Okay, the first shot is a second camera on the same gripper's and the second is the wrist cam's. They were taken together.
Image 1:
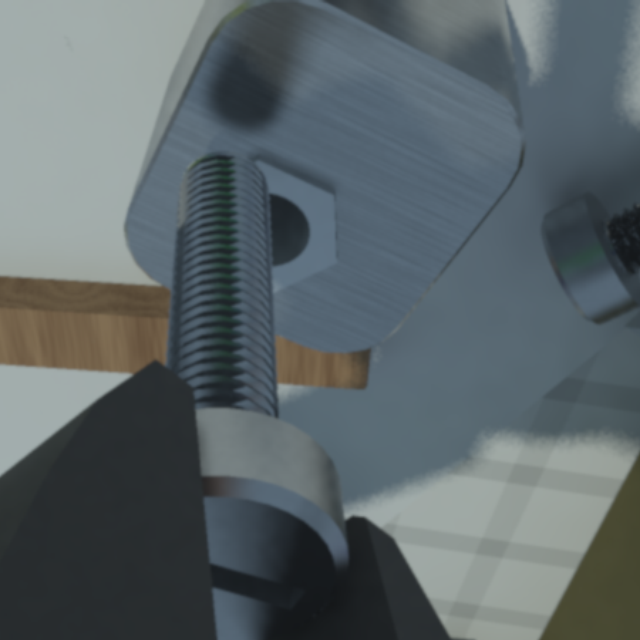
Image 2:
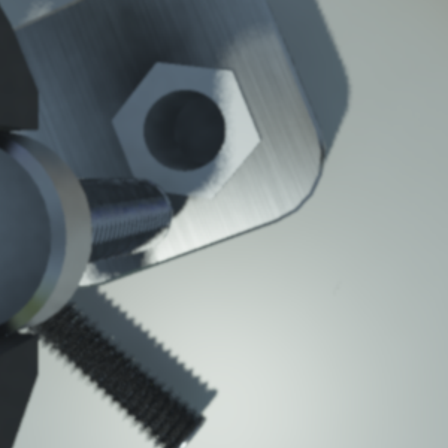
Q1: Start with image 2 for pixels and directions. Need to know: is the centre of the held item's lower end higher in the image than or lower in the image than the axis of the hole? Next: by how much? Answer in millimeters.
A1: Lower, 13.3 mm

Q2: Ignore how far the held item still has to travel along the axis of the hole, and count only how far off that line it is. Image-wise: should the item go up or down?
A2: Up

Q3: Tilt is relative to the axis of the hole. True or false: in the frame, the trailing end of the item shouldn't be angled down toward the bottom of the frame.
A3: False

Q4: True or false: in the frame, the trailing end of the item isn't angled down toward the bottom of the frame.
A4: True

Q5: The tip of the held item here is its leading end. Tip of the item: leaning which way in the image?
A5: Right

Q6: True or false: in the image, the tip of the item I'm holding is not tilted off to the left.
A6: True
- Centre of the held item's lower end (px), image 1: (223, 189)
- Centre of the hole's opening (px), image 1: (264, 230)
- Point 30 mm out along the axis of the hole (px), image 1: (242, 370)
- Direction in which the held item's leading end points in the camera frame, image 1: [-0.01, -0.66, 0.75]
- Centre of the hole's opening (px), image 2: (184, 130)
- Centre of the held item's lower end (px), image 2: (136, 214)
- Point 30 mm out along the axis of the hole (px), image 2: (157, 131)
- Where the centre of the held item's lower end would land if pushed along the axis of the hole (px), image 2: (146, 210)
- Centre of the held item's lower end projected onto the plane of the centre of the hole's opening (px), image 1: (232, 147)

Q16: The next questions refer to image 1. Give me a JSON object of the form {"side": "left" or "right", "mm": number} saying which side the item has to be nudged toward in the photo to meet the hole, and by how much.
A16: {"side": "right", "mm": 6.7}

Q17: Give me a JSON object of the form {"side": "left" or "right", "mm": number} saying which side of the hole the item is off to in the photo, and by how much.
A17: {"side": "left", "mm": 6.7}
